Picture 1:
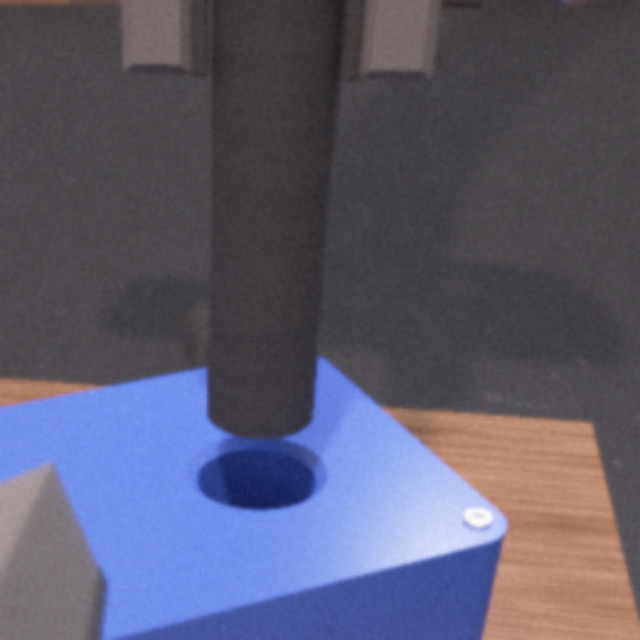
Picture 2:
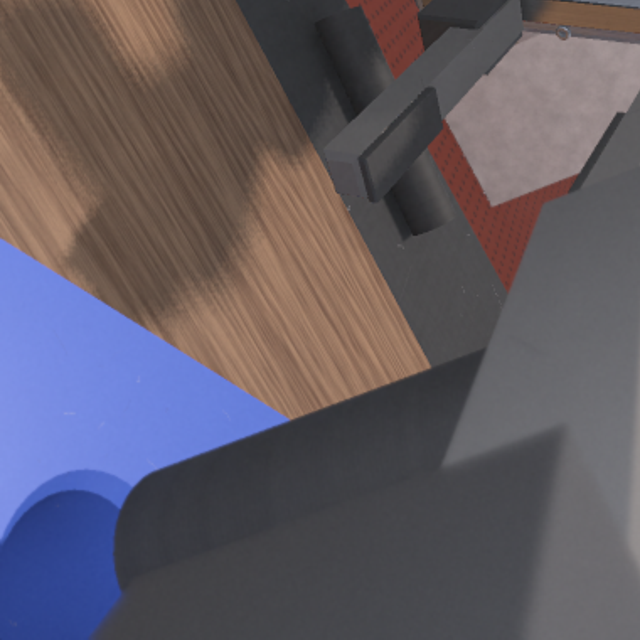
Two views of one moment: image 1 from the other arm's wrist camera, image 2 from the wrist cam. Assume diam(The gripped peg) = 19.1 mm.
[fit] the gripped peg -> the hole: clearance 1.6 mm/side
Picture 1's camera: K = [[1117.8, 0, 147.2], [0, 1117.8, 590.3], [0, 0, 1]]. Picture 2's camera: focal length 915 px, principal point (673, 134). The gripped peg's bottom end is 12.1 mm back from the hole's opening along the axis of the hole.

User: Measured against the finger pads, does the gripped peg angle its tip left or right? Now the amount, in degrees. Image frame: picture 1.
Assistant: 0°
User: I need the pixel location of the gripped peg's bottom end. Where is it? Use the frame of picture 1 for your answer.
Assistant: (259, 412)
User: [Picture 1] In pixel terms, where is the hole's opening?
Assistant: (256, 471)
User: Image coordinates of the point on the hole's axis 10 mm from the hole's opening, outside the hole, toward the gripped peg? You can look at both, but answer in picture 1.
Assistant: (259, 423)
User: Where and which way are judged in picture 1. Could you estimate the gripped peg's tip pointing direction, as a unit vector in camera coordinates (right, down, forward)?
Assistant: [0.02, 0.79, 0.61]
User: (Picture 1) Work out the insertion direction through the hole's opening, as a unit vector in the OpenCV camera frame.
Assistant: [0.02, 0.79, 0.61]
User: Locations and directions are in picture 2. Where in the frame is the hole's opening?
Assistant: (90, 579)
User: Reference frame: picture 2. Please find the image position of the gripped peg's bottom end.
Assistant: (177, 548)
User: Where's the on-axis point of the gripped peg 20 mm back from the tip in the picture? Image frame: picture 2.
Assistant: (327, 494)
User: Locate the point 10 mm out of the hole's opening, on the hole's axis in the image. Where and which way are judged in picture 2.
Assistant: (162, 553)
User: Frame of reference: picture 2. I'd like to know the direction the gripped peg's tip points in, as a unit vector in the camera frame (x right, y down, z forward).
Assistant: [-0.93, 0.36, 0.11]
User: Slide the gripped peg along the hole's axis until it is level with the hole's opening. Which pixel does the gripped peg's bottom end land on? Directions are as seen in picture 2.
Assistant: (89, 580)
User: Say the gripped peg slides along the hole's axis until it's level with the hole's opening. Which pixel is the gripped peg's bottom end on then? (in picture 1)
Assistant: (256, 470)
